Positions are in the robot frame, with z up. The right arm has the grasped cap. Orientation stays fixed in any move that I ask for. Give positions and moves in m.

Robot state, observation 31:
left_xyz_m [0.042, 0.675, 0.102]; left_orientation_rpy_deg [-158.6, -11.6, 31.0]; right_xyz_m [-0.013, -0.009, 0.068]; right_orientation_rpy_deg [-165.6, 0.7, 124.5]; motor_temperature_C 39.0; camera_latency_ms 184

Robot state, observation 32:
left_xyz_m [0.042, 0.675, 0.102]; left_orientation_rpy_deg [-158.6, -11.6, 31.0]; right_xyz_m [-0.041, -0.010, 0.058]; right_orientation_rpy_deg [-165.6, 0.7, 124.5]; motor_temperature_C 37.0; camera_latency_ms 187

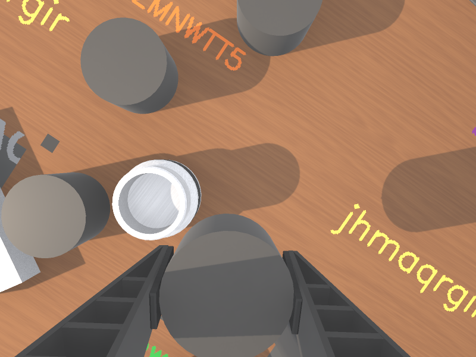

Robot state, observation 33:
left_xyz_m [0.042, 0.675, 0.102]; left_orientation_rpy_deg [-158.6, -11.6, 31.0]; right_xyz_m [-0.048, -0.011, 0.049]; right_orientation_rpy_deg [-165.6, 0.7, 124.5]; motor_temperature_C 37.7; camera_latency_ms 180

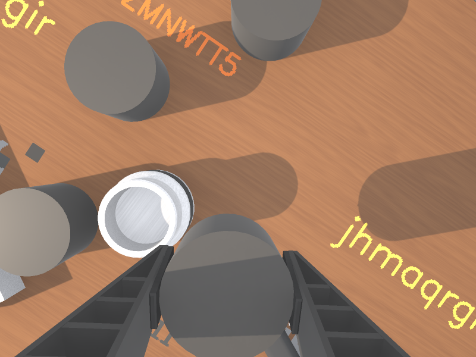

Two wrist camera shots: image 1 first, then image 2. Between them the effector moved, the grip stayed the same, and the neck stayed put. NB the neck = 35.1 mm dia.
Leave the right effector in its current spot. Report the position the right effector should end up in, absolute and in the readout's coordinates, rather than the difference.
[-0.048, -0.011, 0.049]
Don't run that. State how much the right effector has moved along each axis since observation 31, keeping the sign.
[-0.035, -0.002, -0.019]
